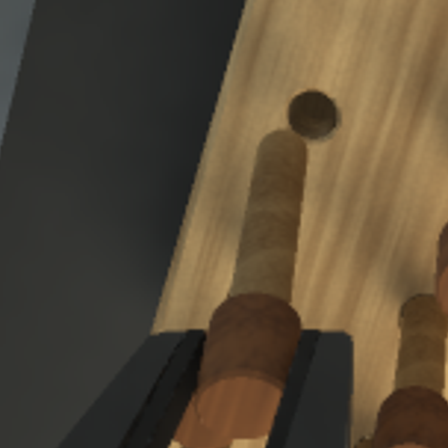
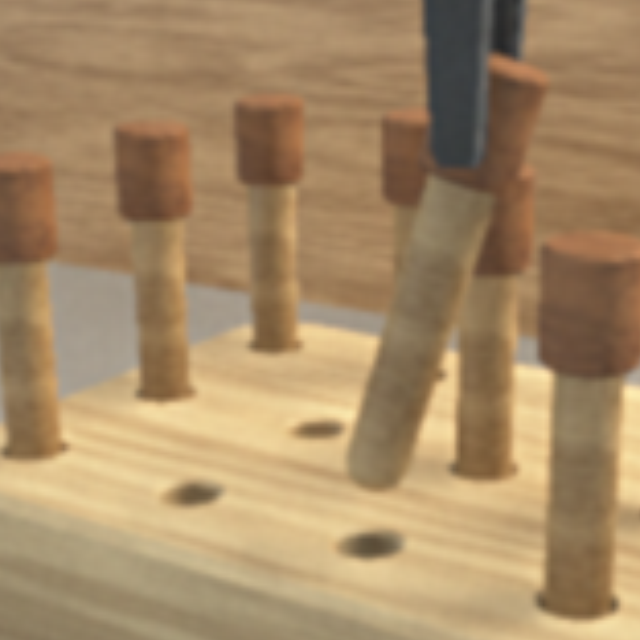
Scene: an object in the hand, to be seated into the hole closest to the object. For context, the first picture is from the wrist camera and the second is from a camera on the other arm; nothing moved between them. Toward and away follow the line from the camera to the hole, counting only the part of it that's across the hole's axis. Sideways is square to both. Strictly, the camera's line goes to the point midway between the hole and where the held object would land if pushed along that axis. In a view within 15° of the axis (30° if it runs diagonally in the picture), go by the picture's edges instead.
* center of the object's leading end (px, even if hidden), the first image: (284, 139)
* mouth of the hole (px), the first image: (312, 116)
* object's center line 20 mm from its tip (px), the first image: (269, 236)
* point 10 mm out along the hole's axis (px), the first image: (300, 139)
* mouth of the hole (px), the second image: (367, 542)
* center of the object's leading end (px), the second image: (368, 488)
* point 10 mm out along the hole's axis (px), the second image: (367, 457)
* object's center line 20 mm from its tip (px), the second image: (422, 314)
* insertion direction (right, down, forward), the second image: [0.02, 0.93, 0.37]
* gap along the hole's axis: 7.6 mm
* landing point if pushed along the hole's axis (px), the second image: (368, 553)
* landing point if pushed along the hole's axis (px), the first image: (294, 122)
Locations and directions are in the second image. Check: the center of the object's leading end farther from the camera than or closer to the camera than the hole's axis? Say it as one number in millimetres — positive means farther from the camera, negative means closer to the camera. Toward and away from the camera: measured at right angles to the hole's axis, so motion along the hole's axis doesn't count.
-2.8
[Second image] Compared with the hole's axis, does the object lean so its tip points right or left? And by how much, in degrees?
16 degrees left
